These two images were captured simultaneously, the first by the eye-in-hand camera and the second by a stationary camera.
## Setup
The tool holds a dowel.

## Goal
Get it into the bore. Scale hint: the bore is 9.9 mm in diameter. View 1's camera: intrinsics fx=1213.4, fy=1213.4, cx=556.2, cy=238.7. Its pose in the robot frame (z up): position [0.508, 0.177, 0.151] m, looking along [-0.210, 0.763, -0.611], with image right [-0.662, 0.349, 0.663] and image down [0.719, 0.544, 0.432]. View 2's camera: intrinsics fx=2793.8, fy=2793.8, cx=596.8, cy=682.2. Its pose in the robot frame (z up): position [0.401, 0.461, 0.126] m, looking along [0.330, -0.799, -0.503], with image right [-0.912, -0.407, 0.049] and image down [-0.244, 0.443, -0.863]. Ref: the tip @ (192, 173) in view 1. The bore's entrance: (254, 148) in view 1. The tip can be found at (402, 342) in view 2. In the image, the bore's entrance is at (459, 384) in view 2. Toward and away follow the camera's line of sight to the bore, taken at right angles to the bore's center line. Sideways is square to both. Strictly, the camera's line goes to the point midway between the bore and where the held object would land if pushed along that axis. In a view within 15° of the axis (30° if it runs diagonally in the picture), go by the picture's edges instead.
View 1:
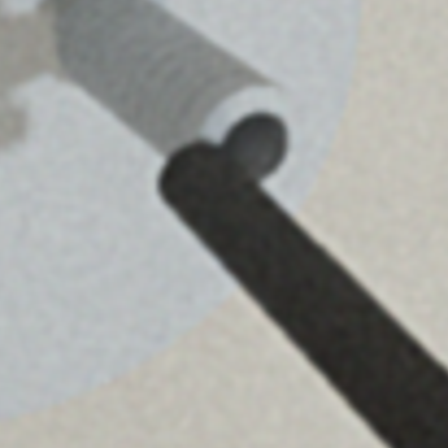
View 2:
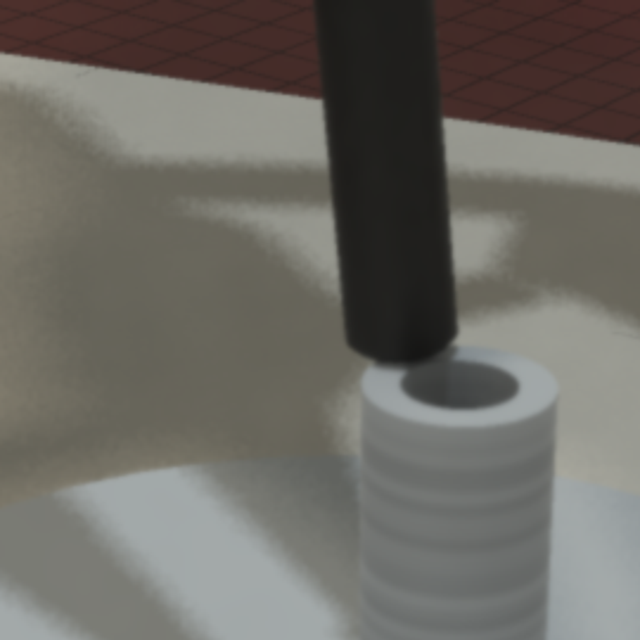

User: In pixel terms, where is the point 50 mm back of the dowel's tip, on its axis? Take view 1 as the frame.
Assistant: (438, 429)
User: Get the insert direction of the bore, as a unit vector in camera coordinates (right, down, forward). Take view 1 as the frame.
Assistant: [-0.66, -0.43, 0.61]
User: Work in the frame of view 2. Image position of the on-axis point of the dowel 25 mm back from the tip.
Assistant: (378, 55)
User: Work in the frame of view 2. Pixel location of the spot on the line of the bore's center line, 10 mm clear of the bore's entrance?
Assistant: (462, 271)
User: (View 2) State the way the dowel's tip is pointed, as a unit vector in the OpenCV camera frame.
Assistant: [0.04, 0.85, 0.53]
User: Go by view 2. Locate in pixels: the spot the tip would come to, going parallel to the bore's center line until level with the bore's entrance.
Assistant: (402, 348)
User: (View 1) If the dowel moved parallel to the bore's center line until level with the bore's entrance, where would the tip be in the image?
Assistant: (190, 171)
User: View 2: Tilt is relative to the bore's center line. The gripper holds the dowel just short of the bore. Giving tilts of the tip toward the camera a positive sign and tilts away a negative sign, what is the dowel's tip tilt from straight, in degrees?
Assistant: -2°
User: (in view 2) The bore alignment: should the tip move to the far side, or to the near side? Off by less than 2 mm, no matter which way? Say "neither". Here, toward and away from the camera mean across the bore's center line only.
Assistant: Near side
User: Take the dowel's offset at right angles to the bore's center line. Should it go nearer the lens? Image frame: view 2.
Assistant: Yes
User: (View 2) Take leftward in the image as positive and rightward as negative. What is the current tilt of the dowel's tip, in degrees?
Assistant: -5°
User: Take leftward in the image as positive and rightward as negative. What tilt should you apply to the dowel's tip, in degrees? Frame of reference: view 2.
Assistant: 5°
